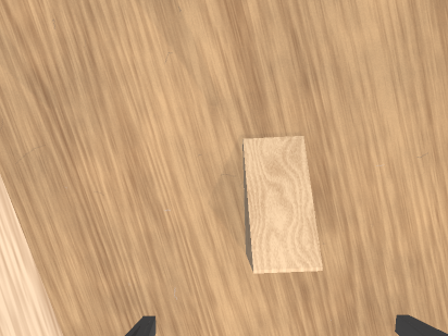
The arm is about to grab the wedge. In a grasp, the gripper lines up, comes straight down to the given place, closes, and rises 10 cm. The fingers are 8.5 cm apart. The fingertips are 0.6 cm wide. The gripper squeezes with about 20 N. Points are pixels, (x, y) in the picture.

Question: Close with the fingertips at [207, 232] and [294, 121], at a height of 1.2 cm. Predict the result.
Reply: It slips out of the fingers as they lift.
